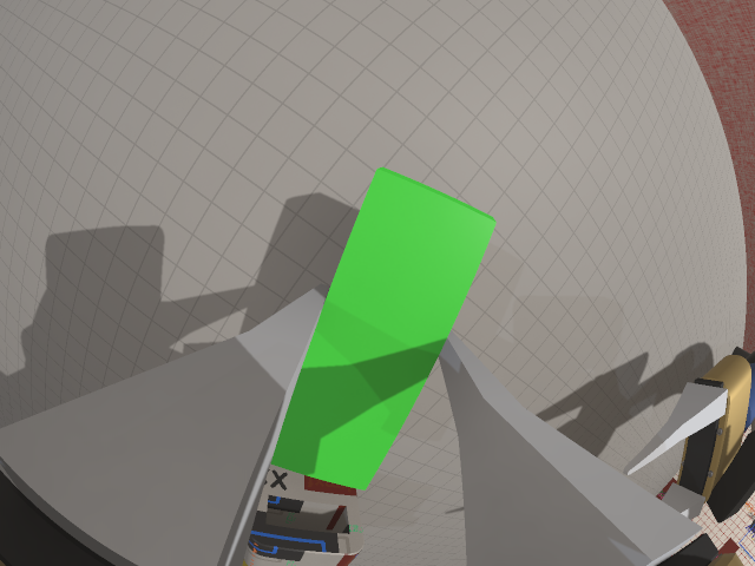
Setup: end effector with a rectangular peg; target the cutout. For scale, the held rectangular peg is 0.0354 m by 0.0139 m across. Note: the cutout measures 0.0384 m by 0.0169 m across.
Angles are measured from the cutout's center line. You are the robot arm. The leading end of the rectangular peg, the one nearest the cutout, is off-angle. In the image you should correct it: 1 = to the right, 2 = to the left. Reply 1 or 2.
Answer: 1
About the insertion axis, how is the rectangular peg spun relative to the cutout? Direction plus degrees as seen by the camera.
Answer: CW 7.7°
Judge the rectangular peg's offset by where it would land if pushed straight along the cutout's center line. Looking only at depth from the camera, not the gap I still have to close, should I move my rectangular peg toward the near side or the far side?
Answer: Toward the far side.
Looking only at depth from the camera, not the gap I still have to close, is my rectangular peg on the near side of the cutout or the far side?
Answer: It's on the near side.
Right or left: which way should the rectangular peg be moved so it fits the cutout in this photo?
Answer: right
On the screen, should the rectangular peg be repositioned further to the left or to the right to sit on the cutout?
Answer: It should be repositioned further to the right.
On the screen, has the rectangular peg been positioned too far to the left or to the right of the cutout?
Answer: It has been positioned too far to the left.
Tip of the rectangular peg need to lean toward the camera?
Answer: No
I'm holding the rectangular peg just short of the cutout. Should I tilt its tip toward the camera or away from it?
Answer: Away from the camera.
